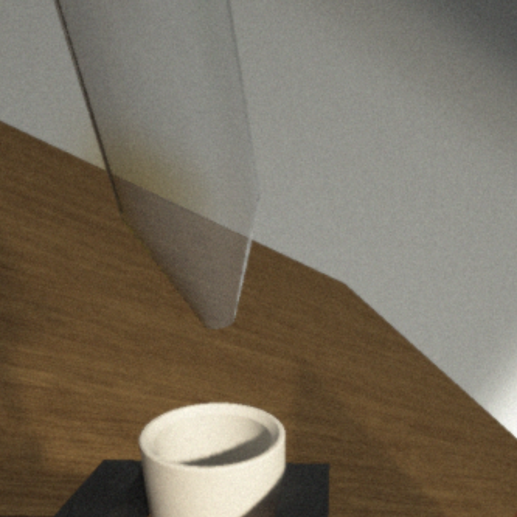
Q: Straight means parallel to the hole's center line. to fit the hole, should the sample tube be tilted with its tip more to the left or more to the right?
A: left
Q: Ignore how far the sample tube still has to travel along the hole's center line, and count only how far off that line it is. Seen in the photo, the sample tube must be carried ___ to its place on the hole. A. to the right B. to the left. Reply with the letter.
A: B
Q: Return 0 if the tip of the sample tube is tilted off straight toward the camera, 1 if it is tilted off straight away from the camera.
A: 1
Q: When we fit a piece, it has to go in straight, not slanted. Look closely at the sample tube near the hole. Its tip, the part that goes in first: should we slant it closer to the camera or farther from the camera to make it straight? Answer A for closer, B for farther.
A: A
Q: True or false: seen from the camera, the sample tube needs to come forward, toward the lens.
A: False
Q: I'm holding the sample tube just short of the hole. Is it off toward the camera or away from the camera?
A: It's off toward the camera.
